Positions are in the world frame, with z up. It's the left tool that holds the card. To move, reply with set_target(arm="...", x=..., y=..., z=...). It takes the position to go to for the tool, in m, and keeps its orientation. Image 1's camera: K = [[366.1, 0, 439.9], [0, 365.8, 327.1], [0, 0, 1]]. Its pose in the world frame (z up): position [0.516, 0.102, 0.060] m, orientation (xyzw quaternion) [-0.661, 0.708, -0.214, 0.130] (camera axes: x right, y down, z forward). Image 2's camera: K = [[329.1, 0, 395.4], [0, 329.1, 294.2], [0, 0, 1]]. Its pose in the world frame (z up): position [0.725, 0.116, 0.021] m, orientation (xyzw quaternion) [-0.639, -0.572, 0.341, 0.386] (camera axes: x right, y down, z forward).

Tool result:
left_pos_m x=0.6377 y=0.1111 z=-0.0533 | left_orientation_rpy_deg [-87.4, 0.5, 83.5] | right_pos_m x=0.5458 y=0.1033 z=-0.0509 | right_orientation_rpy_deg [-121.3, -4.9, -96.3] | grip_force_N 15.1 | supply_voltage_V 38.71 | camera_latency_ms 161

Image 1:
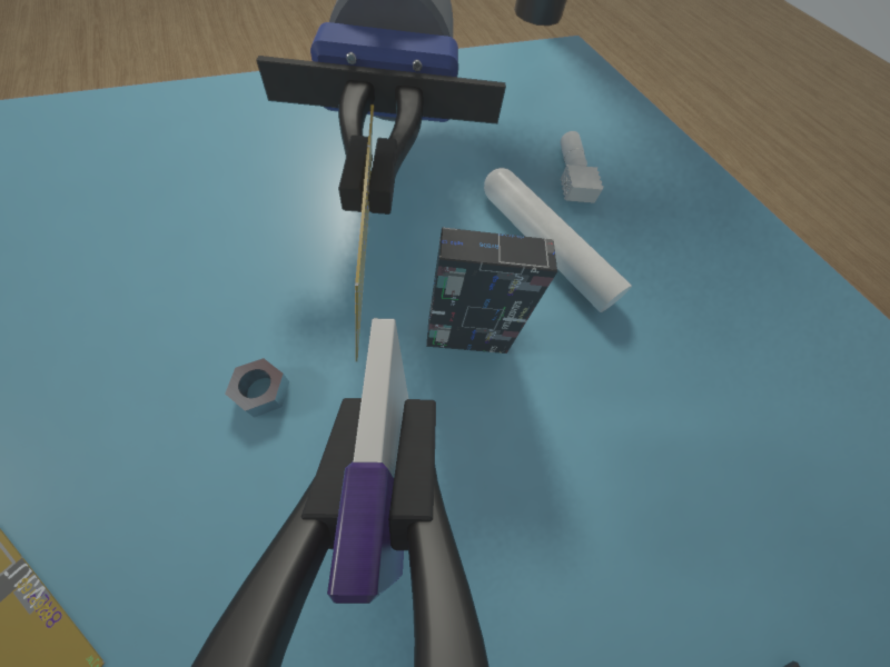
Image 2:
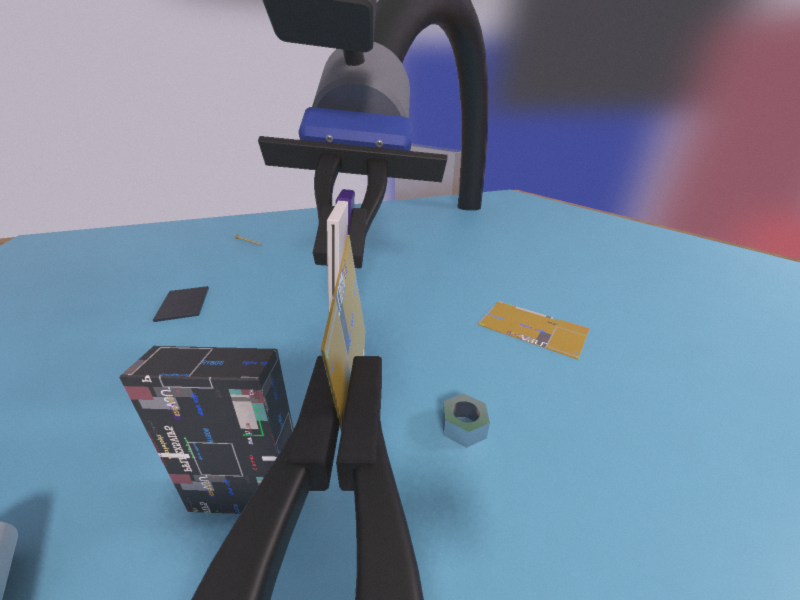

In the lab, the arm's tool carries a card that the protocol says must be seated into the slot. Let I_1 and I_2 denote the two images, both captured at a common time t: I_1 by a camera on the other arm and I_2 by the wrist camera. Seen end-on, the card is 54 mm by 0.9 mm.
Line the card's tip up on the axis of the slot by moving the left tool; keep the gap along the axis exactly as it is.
set_target(arm="left", x=0.6361, y=0.0972, z=-0.0527)

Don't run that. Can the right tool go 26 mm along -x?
set_target(arm="right", x=0.5198, y=0.1033, z=-0.0509)
